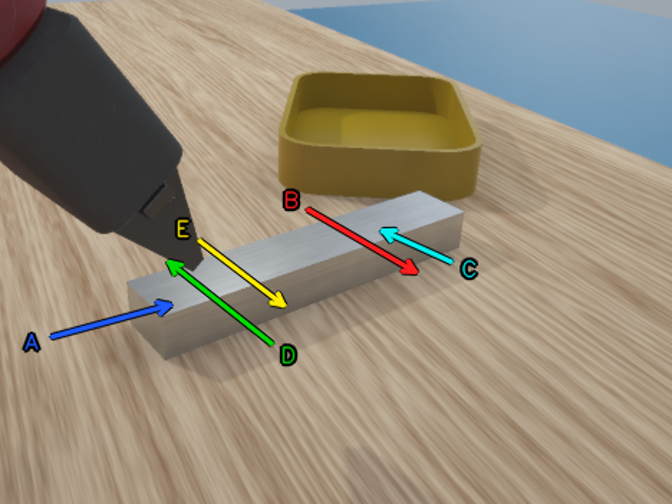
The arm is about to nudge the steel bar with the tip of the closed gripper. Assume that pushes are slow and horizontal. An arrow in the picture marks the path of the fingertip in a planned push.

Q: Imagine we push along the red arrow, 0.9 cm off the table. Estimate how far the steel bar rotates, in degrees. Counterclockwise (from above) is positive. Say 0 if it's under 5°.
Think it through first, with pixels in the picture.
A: The push goes from (308, 209) to (415, 271).
In the picture, it goes mostly right.
The center of mass is at (311, 262). Projected to the push's height, it's at (311, 268).
The push's line passes above the center of mass.
Pushing right, above the center of mass, turns it clockwise.
Answer: -38
